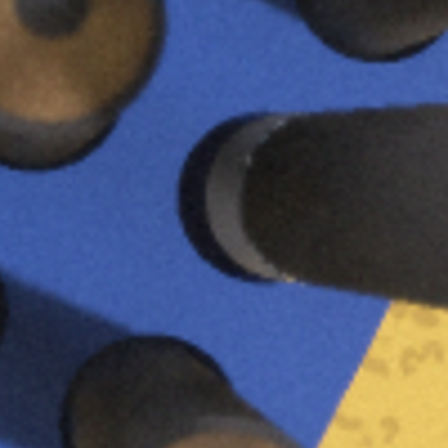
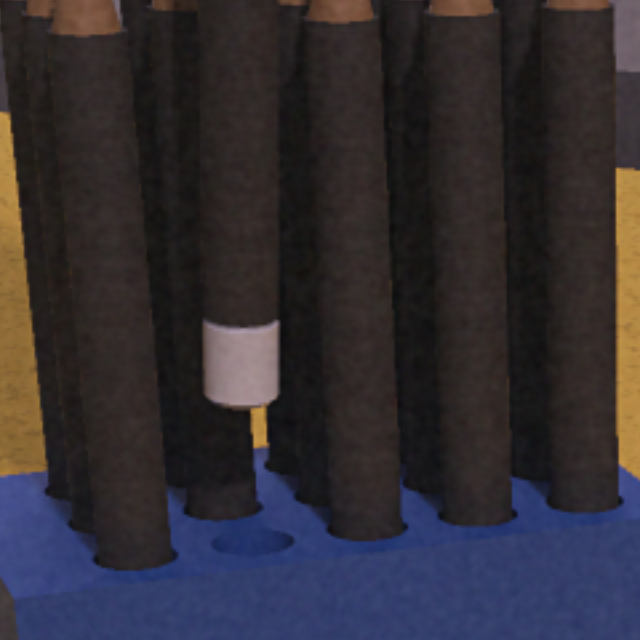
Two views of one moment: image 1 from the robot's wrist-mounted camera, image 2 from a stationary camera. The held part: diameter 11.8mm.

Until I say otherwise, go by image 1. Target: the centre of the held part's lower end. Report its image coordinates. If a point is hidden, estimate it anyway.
(287, 196)
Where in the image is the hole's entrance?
(265, 197)
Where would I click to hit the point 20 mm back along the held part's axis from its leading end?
(349, 200)
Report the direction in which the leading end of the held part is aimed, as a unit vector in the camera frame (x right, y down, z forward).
[-0.39, 0.01, 0.92]
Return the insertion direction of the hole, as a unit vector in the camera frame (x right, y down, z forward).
[-0.28, 0.02, 0.96]
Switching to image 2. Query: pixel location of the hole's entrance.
(253, 542)
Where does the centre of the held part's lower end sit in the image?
(241, 398)
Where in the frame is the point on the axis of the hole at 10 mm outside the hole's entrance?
(248, 483)
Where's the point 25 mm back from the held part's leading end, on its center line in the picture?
(239, 245)
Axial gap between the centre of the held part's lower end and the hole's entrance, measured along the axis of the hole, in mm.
24.1 mm
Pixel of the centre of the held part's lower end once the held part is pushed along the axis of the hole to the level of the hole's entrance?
(251, 541)
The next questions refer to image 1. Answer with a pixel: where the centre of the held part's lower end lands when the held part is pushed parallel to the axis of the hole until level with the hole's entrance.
(260, 197)
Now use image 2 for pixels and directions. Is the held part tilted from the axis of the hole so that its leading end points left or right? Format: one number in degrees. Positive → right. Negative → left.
-3
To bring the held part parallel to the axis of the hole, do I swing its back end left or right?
Left
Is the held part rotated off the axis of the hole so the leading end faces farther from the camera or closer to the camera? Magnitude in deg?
5 degrees farther
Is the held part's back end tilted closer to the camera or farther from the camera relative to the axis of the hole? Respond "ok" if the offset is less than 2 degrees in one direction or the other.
Closer
